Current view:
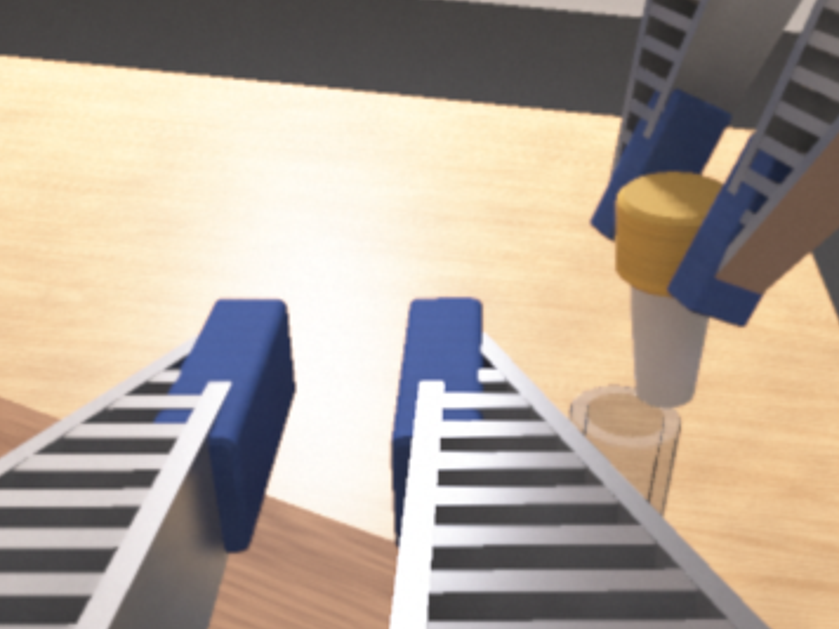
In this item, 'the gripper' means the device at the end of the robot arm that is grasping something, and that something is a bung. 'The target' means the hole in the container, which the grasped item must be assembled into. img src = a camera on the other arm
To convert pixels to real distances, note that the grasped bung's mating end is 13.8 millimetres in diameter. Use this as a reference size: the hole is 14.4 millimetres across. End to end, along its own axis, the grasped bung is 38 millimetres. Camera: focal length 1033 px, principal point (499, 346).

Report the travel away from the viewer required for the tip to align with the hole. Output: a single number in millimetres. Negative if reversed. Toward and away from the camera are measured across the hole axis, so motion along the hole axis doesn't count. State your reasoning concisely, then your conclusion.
Tip at (664, 391), hole at (625, 414)
Gap along the axis ≈ 6.6 mm
Pushed straight in, it lands at (659, 421)
Its miss has a component of 0.7 px toward the viewer
Scale that way ≈ 2.99 px/mm
Offset = 0.7 / 2.99 = 0.2 mm
Final answer: 0.2

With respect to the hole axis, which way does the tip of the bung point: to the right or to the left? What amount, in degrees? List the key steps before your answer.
Tip at (664, 391)
30 mm back along its center line: (675, 240)
If it were straight, that would be at (692, 237)
The difference has a component of 17.0 px to the left
At about 6.19 px/mm, that's 17.0 / 6.19 = 2.7 mm
Its upper end leans asin(2.7 / 30) = 5° that way, so its tip points to the right
Final answer: 5 deg right

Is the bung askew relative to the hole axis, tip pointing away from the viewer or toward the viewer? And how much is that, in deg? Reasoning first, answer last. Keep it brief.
If it were straight, the bung would be seen about 59° from end-on
It's seen about 55° from end-on
Its upper end leans 59 - 55 = 4° toward the viewer, so its tip points away from the viewer
Final answer: 4 deg away

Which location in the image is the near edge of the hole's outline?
(621, 436)

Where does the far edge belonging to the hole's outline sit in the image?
(629, 394)

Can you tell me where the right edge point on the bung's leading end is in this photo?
(694, 393)

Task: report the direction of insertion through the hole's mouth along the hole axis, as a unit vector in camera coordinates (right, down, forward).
[-0.07, 0.86, 0.50]

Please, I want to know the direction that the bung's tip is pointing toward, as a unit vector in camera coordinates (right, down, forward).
[0.03, 0.84, 0.54]

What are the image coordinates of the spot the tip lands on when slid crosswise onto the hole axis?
(630, 384)

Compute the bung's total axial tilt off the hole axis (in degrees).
6
